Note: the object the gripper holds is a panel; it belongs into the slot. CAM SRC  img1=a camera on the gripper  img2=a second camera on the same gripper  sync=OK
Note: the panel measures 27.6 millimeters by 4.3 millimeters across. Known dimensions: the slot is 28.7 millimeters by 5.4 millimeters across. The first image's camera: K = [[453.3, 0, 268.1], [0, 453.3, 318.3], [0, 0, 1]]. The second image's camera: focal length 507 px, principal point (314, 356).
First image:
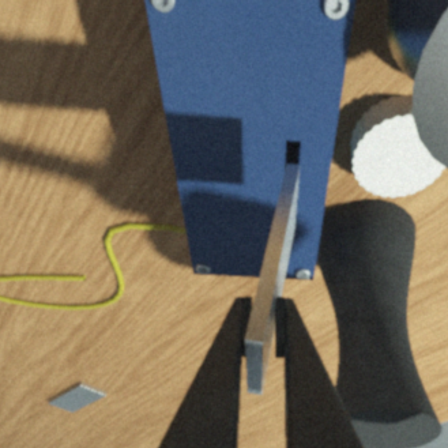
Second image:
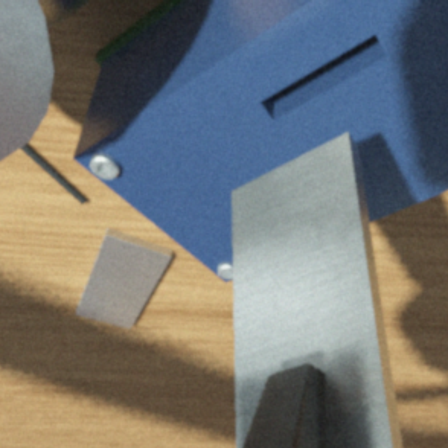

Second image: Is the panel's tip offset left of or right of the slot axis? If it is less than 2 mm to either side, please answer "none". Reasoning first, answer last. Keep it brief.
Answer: Tip at (292, 169), slot at (320, 80)
Gap along the axis ≈ 23.3 mm
Pushed straight in, it lands at (292, 97)
Its miss has a component of 28.9 px left
Scale that way ≈ 4.51 px/mm
Offset = 28.9 / 4.51 = 6.4 mm
Final answer: Left

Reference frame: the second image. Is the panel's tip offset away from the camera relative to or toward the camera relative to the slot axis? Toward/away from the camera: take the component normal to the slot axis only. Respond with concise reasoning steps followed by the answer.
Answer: The second image: tip at (292, 169), slot at (320, 80)
The first image: tip at (291, 198), slot at (291, 174)
Let g be the gap along the axis, d the offset away from the second image's camera, and s the offset to the right in the second image
s ≈ -6.4 mm
In the second image it looks 15.4 mm out along the axis: 0.54 g + 0.84 d + 0.04 s = 15.4
In the first image it looks 8.0 mm out along the axis: 0.6 g - 0.42 d + 0.68 s = 8.0
Solving: g = 23.2 mm, d = 3.7 mm
Final answer: Away

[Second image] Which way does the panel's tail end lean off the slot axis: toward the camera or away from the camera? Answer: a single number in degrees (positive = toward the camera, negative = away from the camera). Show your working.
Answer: If it were straight, the panel would be seen about 41° from end-on
It's seen about 47° from end-on
Its tail end leans 47 - 41 = 6° away from the camera, so its tip points toward the camera
Final answer: -6

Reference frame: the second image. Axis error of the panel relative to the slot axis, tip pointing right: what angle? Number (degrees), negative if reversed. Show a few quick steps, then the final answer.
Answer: Tip at (292, 169)
30 mm back along its center line: (302, 298)
If it were straight, that would be at (292, 288)
The difference has a component of 9.7 px right
At about 5.66 px/mm, that's 9.7 / 5.66 = 1.7 mm
Its tail end leans asin(1.7 / 30) = 3° that way, so its tip points left
Final answer: -3

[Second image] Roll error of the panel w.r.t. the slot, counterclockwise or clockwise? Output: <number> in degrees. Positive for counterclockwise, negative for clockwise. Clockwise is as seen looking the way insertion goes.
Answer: 0

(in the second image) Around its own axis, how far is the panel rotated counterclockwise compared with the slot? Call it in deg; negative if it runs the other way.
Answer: 0
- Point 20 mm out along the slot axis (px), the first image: (290, 208)
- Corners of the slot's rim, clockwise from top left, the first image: (286, 140), (301, 141), (295, 203), (282, 202)
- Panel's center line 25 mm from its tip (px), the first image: (279, 250)
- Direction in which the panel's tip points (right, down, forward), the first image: [0.17, -0.80, 0.57]
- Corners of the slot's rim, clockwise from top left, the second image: (260, 102), (375, 34), (386, 56), (273, 120)
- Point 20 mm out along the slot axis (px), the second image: (323, 141)
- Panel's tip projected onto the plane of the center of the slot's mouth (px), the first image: (292, 157)
